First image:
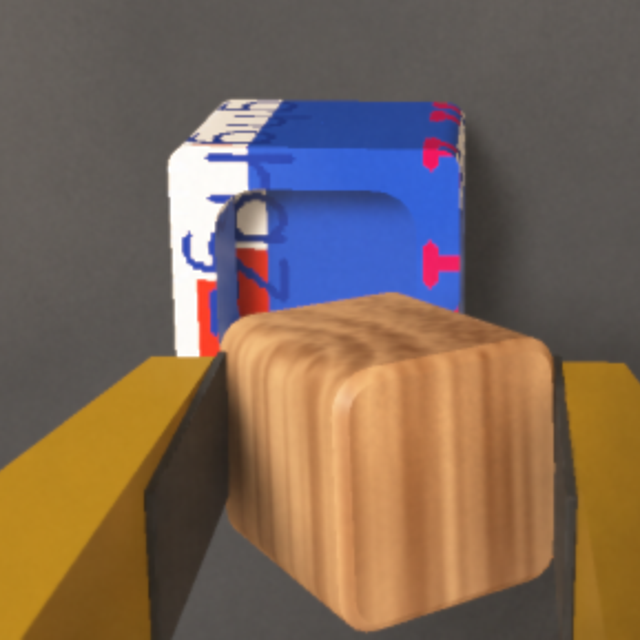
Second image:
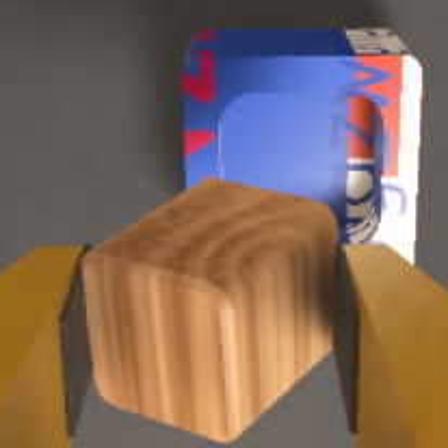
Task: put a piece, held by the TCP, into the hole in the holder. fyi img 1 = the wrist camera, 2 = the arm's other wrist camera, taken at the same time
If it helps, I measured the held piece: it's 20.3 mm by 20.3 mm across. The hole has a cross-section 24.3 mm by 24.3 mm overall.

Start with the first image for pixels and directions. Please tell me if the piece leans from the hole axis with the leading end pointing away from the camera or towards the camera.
away

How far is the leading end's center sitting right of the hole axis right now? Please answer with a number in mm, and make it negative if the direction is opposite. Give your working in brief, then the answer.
Leading end at (322, 408), hole at (316, 286)
Gap along the axis ≈ 36.0 mm
Pushed straight in, it lands at (362, 275)
Its miss has a component of 39.5 px right
Scale that way ≈ 8.26 px/mm
Offset = 39.5 / 8.26 = 4.8 mm
Answer: 4.8

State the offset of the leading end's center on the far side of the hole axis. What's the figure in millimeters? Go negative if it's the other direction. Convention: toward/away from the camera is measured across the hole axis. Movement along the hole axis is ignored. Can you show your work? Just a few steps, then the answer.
The first image: leading end at (322, 408), hole at (316, 286)
The second image: leading end at (271, 261), hole at (301, 173)
Let g be the gap along the axis, d the offset away from the first image's camera, and s the offset to the right in the first image
s ≈ 4.8 mm
In the first image it looks 10.3 mm out along the axis: 0.37 g + 0.93 d - 0.04 s = 10.3
In the second image it looks 9.7 mm out along the axis: 0.26 g - 0.84 d - 0.48 s = 9.7
Solving: g = 36.2 mm, d = -3.1 mm
Answer: -3.1

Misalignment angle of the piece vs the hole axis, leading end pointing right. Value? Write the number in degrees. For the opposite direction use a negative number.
-28

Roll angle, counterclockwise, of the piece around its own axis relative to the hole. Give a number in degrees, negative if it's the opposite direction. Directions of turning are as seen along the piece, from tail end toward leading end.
0
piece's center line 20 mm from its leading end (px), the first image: (430, 467)
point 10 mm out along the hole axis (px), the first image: (304, 317)
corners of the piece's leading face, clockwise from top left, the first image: (224, 327), (404, 296), (411, 482), (233, 527)
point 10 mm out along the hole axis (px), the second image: (305, 191)
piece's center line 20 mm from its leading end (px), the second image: (176, 334)
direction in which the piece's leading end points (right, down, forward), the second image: [0.52, -0.46, 0.72]
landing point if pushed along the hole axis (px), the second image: (264, 184)
